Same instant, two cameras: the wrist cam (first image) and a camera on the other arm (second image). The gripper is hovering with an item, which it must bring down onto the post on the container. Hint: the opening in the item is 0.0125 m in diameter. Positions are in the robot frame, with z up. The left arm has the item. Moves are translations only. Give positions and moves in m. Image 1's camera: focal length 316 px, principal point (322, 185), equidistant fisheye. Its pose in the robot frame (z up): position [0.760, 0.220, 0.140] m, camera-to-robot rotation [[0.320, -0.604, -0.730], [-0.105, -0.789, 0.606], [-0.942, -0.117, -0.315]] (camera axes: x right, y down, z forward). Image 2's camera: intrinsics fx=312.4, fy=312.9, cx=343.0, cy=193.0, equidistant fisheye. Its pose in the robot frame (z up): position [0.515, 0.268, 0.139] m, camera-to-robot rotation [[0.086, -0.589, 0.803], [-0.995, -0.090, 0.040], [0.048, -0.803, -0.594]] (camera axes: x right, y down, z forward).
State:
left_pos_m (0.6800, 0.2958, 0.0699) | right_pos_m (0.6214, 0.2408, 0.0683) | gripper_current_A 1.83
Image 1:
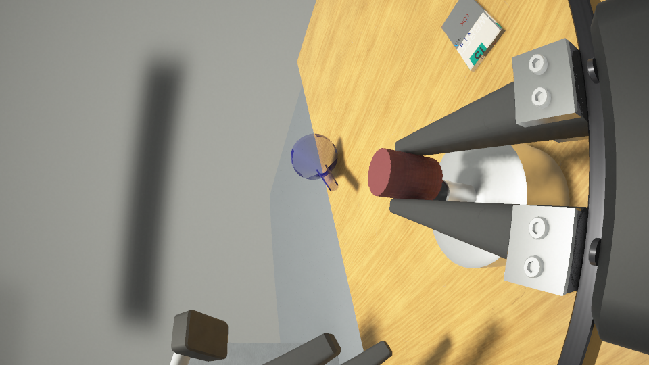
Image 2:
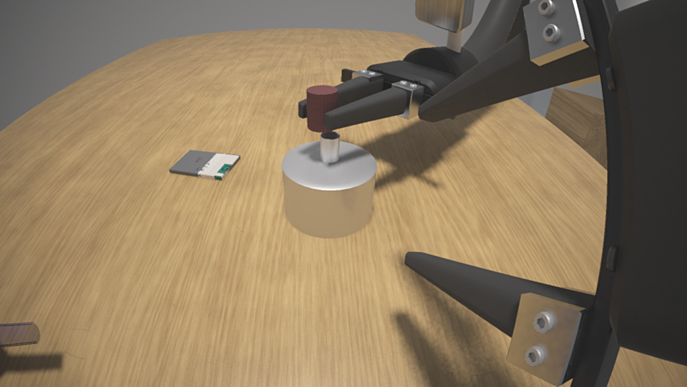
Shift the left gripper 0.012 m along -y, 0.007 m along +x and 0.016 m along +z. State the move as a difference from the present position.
(0.0070, -0.0120, 0.0160)

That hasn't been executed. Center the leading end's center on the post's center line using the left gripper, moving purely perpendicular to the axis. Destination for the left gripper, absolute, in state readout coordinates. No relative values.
(0.6784, 0.2906, 0.0699)
